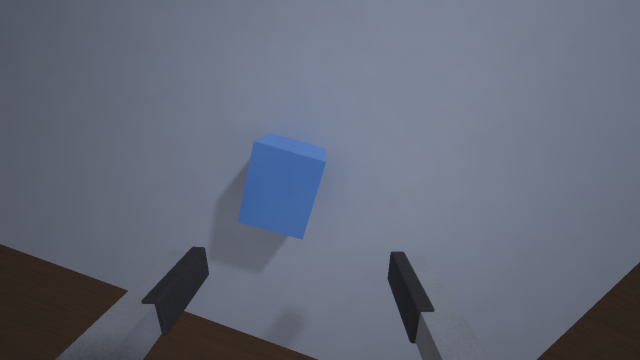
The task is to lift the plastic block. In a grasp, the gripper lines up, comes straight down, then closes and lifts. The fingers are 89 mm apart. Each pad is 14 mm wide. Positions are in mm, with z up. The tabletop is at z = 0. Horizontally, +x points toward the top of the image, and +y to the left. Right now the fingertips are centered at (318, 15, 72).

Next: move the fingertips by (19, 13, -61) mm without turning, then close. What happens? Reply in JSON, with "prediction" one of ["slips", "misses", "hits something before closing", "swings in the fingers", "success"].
{"prediction": "success"}
